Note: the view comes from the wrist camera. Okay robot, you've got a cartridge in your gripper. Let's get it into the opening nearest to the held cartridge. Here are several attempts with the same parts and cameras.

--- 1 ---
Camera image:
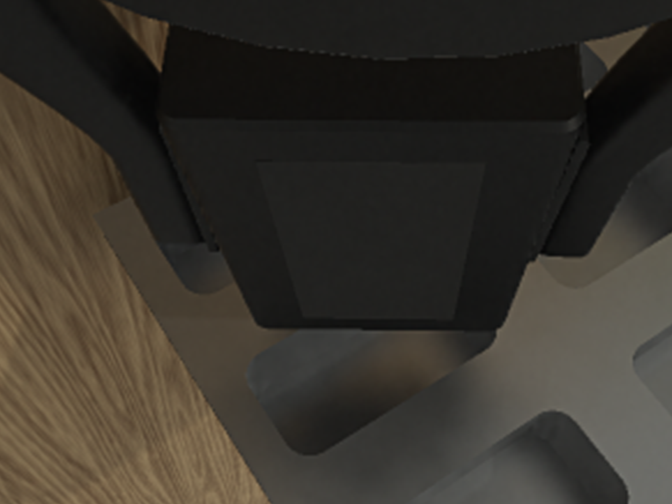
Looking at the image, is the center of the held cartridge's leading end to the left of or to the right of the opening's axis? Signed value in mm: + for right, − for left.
0.5

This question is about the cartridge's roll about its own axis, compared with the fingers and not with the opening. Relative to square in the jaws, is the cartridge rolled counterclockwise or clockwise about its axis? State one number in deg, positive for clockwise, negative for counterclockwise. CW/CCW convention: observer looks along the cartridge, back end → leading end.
0.0

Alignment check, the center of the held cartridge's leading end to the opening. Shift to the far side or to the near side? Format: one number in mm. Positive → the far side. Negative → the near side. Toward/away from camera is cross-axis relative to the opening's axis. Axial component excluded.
-5.6

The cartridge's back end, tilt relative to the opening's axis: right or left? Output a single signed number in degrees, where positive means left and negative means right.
2.5

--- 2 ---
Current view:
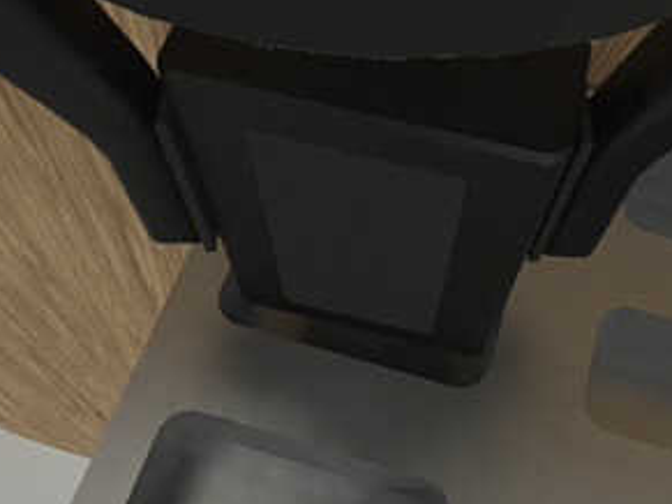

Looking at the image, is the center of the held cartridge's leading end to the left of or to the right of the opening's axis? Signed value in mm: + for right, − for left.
1.4

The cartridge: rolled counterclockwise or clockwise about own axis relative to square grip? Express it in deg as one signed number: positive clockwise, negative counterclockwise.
13.1

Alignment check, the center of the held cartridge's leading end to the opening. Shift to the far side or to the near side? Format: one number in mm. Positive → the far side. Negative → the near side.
-2.0

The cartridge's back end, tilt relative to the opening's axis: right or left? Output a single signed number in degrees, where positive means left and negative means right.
0.0

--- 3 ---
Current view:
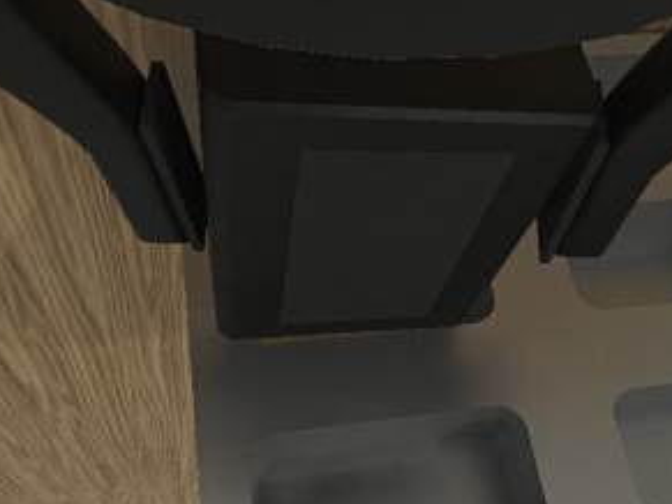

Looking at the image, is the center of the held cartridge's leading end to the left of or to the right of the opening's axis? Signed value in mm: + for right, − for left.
-3.6

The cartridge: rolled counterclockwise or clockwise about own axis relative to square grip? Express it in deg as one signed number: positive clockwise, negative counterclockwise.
-11.2

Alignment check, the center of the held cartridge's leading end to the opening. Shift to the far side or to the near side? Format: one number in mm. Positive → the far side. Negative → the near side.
5.9

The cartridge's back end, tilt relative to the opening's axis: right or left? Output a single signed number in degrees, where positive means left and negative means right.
-6.4

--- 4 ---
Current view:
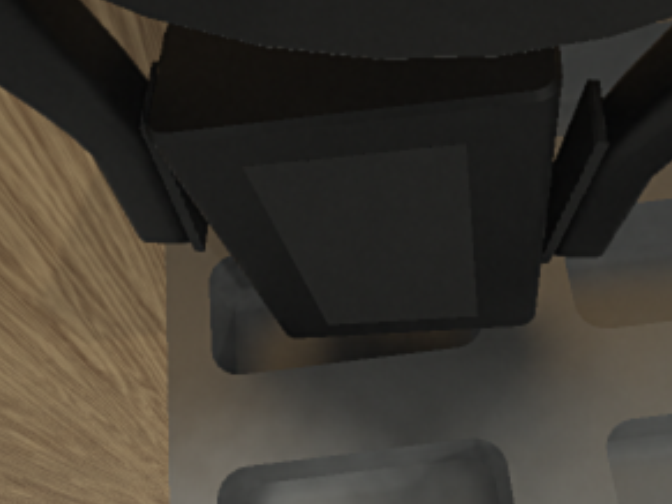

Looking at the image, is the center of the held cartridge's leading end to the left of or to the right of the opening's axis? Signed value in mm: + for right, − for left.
11.3

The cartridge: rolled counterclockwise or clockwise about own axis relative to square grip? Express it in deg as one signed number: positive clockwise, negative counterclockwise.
0.4

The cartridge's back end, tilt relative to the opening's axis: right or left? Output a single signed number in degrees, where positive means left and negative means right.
6.2

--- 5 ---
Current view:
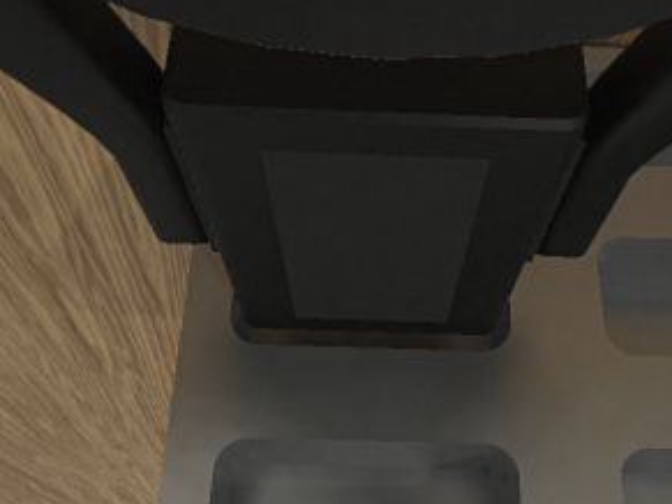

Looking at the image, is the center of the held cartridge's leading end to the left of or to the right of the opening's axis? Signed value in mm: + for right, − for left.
0.0

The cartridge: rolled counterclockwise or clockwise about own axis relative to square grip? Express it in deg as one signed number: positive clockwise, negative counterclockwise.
0.0

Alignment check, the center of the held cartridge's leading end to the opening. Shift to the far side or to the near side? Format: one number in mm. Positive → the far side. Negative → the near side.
0.0

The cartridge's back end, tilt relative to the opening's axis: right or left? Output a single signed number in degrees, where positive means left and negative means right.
0.0

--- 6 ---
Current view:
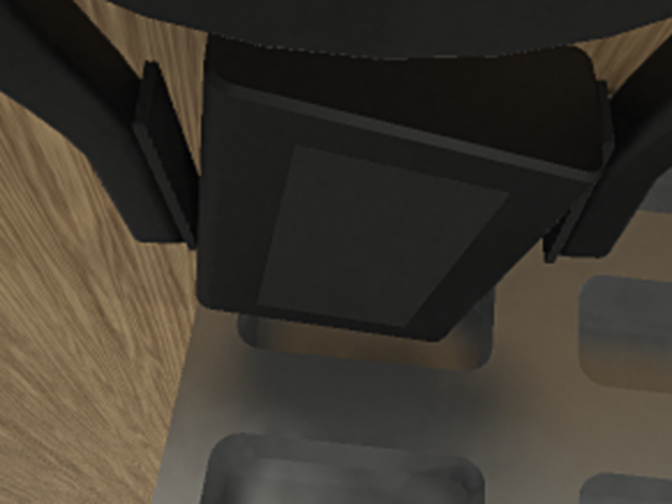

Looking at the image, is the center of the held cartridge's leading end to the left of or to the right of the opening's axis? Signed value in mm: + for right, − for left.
-6.9

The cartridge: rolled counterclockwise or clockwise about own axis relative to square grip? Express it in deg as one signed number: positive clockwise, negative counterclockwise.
0.3

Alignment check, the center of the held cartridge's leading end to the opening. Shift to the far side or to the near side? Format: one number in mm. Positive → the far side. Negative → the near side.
1.0

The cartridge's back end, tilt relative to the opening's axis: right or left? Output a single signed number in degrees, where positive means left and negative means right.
-15.0

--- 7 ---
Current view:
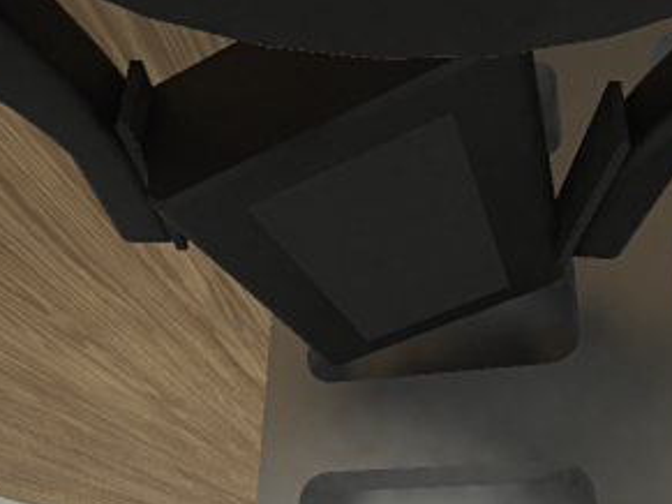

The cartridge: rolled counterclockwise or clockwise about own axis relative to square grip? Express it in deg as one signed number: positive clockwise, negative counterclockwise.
-14.7

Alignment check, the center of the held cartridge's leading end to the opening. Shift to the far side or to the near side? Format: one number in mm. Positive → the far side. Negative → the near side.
-3.4

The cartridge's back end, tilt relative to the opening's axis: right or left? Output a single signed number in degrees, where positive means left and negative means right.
4.0

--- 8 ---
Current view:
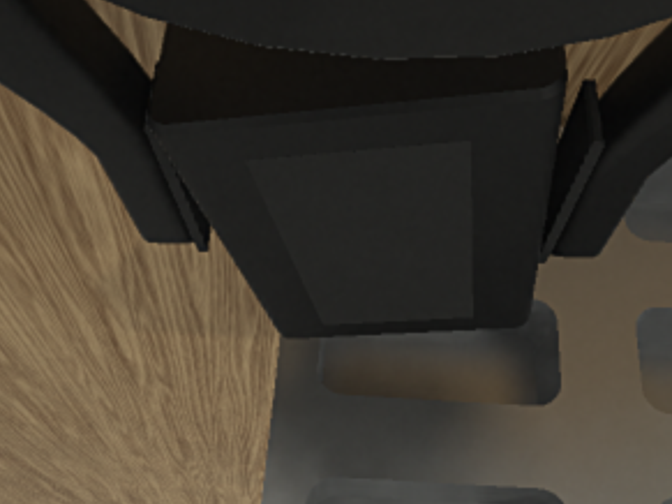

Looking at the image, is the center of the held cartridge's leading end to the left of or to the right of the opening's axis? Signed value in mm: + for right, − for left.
-9.5

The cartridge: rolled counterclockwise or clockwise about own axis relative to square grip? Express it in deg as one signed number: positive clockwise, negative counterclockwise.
0.1

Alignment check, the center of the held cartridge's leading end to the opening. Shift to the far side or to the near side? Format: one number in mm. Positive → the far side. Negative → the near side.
-0.2

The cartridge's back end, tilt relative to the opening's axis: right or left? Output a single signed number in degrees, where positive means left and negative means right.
10.8
